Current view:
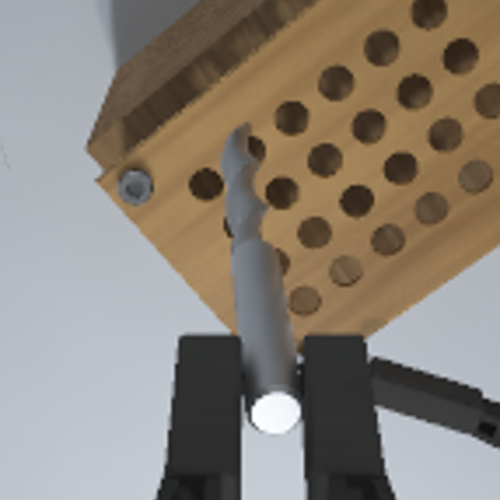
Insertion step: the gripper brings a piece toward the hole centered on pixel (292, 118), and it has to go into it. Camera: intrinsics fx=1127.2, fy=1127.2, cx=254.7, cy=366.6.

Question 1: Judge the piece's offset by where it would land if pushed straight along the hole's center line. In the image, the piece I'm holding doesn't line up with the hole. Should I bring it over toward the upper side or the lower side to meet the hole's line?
lower
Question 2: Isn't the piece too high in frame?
Yes
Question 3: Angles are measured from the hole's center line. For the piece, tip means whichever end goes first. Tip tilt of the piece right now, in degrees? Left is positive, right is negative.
+2°
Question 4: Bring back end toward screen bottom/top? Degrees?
Toward screen top, 5°
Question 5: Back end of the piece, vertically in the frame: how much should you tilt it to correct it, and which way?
5°, up
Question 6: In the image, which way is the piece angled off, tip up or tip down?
Tip up
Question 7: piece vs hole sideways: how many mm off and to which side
10.3 mm, left
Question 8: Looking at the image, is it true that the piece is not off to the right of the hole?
Yes
